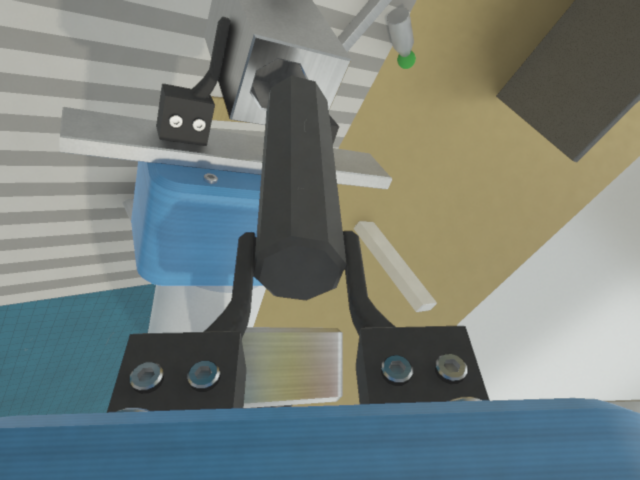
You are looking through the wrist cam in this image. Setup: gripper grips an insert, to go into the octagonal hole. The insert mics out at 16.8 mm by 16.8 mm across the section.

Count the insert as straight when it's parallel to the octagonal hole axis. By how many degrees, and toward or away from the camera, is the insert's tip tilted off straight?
11 degrees, away from the camera.
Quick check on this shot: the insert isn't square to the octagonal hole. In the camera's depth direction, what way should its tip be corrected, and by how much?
Toward the camera, 11°
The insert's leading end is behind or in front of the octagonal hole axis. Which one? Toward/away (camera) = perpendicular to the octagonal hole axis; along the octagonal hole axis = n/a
In front
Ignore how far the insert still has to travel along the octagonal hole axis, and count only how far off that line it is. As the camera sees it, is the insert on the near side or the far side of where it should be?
the near side
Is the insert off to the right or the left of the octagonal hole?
It's off to the right.
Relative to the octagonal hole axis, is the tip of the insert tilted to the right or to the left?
Right
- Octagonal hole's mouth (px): x=280, y=87
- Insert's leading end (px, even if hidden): x=296, y=103
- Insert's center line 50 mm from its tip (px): x=298, y=211
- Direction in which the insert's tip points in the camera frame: [-0.05, -0.69, 0.72]
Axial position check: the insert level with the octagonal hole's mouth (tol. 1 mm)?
No
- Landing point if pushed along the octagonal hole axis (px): x=285, y=79
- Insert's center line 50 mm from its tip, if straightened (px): x=353, y=223
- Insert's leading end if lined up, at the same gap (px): x=290, y=111
